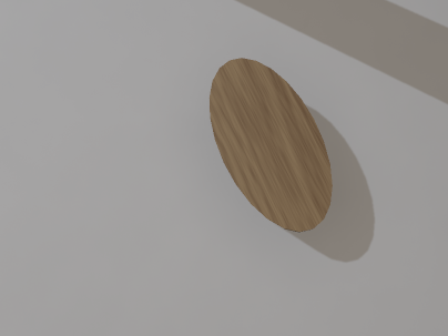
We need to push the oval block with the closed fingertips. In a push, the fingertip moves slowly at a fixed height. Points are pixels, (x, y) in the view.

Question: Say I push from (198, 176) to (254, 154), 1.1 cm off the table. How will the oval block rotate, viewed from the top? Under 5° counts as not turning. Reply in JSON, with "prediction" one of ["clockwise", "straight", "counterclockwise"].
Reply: {"prediction": "straight"}
